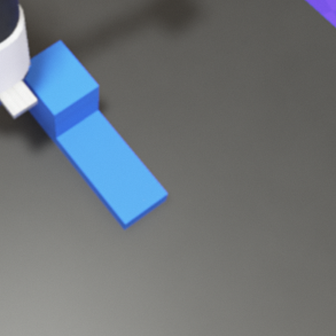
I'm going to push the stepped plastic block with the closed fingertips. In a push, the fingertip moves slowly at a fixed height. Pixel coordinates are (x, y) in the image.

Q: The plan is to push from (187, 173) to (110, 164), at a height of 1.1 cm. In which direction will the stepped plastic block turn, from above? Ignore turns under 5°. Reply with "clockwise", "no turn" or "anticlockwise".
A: clockwise
